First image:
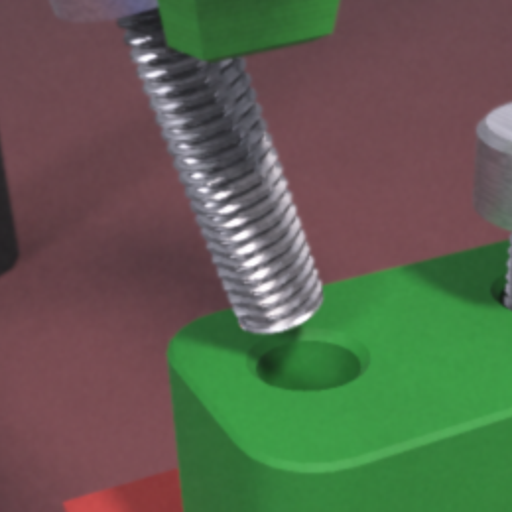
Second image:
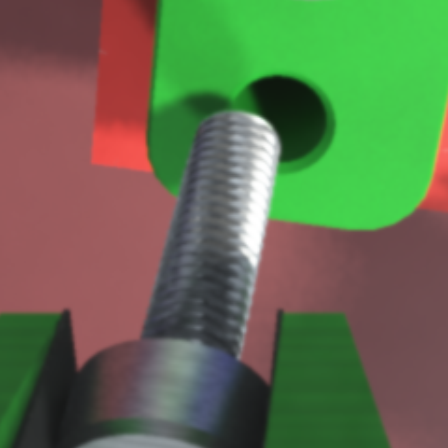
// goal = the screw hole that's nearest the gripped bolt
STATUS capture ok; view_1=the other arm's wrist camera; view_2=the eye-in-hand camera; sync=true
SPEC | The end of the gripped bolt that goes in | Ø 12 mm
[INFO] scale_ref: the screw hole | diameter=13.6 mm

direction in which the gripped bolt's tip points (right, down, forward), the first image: [0.28, 0.75, 0.60]
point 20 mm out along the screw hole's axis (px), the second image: (269, 190)
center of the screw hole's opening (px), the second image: (278, 123)
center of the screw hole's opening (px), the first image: (308, 358)
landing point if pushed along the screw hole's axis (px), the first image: (283, 343)
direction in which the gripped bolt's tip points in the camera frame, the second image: [0.08, -0.67, 0.73]
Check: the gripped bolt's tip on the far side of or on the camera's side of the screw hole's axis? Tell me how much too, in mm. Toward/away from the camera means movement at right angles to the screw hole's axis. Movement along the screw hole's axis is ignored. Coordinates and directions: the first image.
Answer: far side, 4.1 mm
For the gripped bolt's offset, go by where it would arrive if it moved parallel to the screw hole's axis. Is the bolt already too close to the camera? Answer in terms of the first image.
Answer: No
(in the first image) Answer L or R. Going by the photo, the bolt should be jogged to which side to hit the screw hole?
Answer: R
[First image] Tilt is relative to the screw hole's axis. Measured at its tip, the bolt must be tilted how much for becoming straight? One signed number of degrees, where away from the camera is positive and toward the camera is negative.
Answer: -5°
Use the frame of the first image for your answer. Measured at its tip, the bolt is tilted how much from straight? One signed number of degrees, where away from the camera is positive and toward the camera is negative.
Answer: +5°
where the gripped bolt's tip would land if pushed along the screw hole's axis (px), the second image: (240, 125)
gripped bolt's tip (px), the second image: (237, 141)
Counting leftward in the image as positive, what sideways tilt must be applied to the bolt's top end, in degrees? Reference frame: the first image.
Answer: -16°
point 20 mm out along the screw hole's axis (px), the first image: (304, 212)
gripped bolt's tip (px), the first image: (281, 308)
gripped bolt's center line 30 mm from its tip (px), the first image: (201, 95)
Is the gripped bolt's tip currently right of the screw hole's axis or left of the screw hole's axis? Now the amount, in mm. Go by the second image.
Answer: left, 5.1 mm
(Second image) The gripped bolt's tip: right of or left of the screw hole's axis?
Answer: left
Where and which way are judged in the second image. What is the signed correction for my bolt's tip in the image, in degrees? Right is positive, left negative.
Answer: -2°
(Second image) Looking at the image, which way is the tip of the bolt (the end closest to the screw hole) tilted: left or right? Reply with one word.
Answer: right
